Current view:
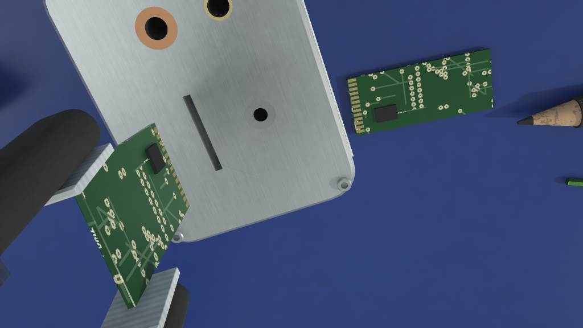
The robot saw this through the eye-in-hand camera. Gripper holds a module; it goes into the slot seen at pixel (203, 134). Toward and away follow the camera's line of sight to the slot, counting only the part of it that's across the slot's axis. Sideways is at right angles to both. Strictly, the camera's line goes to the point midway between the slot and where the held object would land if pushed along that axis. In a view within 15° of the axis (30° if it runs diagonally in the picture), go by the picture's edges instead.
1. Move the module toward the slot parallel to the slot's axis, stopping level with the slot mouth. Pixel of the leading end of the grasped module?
[182, 139]

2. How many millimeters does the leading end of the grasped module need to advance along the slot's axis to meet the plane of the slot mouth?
21 mm

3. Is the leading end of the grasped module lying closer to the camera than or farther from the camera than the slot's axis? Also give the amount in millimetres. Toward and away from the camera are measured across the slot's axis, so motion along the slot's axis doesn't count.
5 mm farther

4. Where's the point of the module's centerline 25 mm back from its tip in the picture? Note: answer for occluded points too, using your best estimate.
[149, 189]

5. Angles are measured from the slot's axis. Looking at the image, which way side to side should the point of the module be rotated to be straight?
Left

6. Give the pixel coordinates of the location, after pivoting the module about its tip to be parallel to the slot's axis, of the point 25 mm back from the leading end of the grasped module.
[150, 206]

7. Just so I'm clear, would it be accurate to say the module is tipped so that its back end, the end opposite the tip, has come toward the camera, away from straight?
Yes

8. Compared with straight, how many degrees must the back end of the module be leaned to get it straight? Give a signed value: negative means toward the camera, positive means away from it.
+10°

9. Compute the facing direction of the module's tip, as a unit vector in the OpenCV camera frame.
[-0.03, -0.23, 0.97]

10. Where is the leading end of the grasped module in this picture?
[170, 165]

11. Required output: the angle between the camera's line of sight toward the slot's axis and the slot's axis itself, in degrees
23

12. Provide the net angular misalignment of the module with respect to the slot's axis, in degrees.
11
